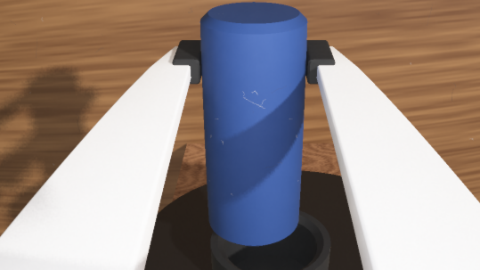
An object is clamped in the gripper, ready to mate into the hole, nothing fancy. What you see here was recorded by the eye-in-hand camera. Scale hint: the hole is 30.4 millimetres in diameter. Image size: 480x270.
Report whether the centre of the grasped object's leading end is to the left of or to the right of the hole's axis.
left

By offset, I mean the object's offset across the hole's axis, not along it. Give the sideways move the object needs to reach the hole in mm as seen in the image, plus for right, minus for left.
+5.4 mm

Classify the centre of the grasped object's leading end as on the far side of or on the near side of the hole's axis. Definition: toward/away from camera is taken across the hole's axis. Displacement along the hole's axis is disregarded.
near side

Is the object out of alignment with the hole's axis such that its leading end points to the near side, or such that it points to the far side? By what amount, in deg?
0°

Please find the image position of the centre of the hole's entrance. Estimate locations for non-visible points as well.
(270, 240)

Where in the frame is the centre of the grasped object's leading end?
(253, 221)

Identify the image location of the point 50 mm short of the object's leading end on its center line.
(253, 73)

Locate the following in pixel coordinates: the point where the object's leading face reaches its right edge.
(291, 222)

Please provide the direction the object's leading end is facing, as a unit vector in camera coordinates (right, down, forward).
[0.00, 0.96, 0.27]

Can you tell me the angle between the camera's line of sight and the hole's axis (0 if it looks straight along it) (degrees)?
50°

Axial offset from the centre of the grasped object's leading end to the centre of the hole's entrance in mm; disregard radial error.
9.1 mm

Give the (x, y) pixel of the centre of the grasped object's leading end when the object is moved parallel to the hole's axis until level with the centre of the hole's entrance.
(253, 243)

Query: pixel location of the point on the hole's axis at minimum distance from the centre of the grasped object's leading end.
(271, 218)
